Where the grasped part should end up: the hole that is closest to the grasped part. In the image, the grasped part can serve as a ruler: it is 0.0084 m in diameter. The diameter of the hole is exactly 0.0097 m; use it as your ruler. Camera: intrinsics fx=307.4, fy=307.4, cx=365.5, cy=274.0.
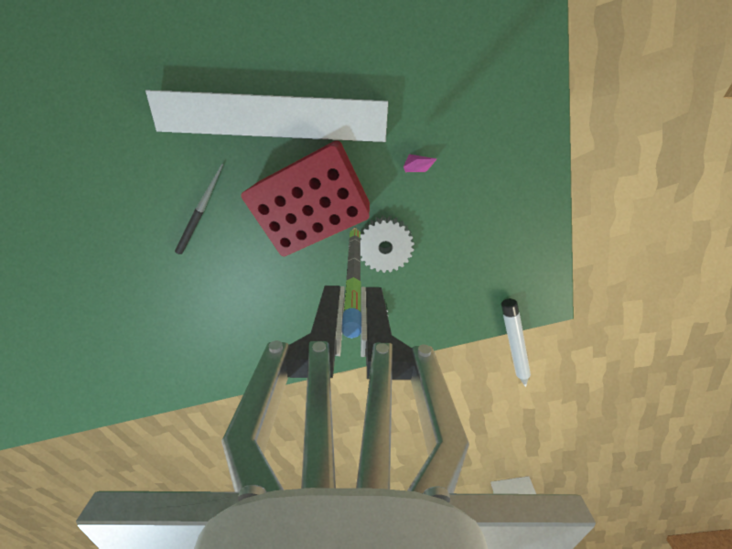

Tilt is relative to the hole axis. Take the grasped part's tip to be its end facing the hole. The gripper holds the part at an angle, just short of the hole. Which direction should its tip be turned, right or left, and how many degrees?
Right, 2 degrees

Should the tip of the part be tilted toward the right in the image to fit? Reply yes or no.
yes

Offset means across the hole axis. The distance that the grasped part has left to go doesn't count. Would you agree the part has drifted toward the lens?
Yes

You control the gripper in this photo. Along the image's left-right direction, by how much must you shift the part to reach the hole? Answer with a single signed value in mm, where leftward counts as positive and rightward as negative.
+4.5 mm

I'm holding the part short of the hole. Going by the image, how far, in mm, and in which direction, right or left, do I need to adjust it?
4.5 mm, left

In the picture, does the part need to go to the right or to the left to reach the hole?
It needs to go to the left.
